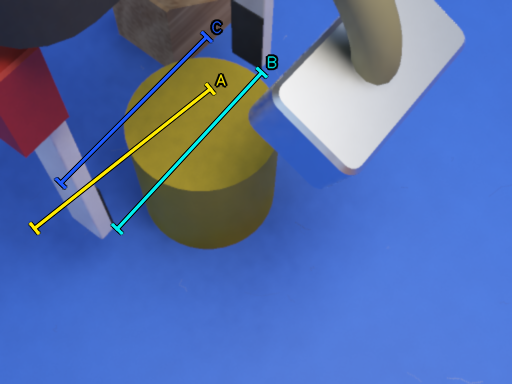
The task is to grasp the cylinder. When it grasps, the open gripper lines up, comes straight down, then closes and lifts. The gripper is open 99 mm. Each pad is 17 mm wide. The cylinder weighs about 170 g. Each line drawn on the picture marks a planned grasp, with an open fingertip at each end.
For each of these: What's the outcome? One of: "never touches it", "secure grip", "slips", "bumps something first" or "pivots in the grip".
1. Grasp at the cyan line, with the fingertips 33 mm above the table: secure grip
